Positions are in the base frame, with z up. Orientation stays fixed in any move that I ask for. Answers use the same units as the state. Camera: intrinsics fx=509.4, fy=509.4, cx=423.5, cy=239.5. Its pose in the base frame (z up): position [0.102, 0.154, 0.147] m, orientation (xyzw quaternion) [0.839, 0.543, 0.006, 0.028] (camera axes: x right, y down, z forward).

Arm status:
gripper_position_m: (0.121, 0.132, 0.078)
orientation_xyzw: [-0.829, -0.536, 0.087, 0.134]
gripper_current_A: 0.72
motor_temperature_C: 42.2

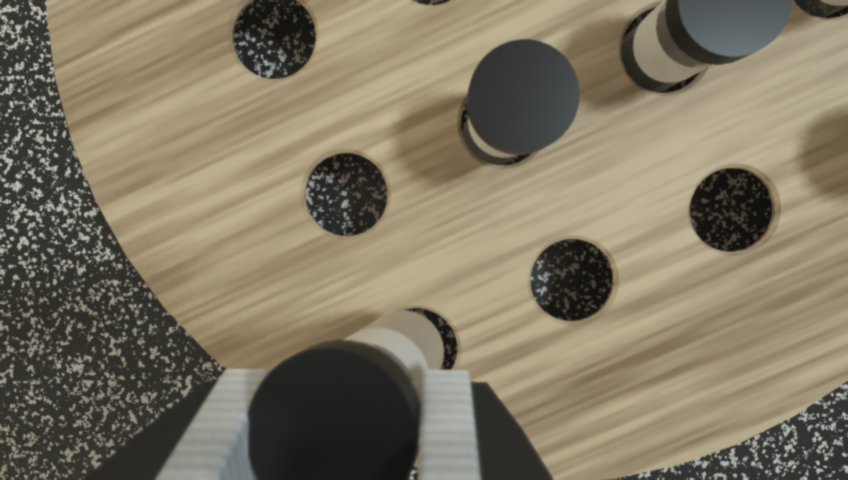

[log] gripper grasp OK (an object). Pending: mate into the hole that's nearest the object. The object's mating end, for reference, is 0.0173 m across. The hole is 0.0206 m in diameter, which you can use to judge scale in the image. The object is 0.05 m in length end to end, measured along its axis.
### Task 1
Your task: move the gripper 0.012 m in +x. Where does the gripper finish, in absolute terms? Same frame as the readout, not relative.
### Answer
(0.133, 0.132, 0.078)
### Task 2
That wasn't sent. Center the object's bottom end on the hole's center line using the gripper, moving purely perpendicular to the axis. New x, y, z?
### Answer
(0.126, 0.132, 0.078)
